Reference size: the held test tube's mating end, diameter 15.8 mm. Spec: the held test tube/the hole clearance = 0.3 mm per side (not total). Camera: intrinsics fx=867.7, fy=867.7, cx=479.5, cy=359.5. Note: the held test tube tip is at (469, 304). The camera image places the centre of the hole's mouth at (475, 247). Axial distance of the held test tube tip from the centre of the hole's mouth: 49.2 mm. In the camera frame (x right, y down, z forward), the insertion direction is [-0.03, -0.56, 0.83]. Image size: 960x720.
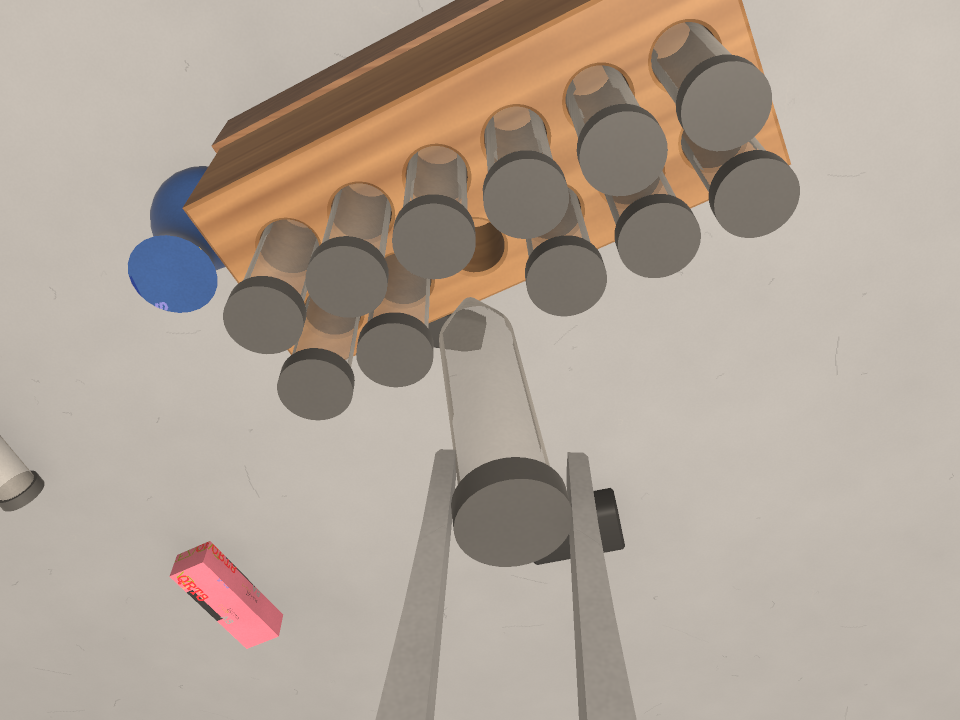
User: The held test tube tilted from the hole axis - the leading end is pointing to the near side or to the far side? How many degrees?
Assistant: 0 deg

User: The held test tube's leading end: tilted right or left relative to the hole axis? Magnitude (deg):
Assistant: left, 5 deg

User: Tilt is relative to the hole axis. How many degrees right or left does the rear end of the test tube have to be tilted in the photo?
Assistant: 5° left.

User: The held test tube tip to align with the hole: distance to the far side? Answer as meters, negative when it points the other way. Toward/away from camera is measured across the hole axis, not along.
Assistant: 0.010

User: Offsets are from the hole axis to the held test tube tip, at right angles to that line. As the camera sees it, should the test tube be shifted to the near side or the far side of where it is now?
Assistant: the far side

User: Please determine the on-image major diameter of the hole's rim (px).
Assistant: 59 px

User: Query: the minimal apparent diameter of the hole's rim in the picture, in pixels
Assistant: 53 px

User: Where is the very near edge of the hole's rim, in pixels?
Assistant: (474, 220)

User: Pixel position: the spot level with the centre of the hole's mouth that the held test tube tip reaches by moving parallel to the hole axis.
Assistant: (466, 213)

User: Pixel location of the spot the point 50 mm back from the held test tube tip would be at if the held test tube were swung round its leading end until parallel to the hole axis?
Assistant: (474, 448)
